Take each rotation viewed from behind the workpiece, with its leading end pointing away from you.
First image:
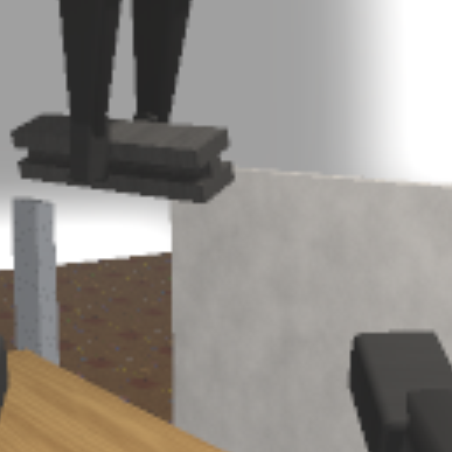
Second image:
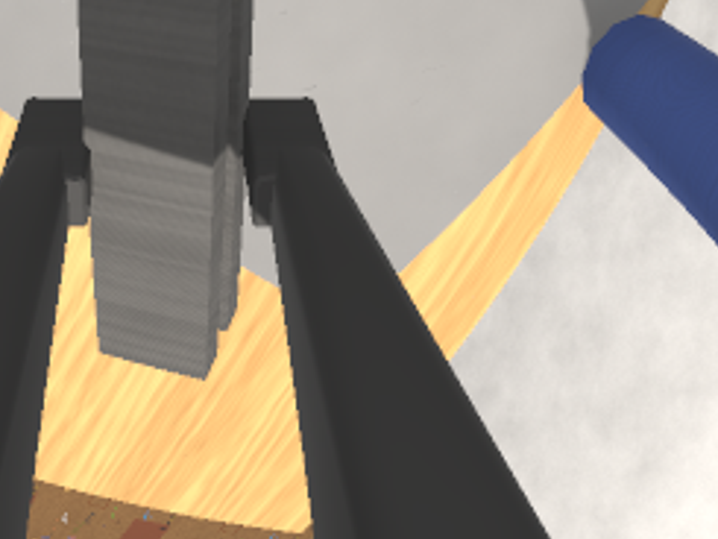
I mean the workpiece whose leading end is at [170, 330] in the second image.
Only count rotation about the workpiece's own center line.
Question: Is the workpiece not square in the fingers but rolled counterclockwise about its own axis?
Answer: no
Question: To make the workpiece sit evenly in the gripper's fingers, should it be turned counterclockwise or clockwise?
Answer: counterclockwise
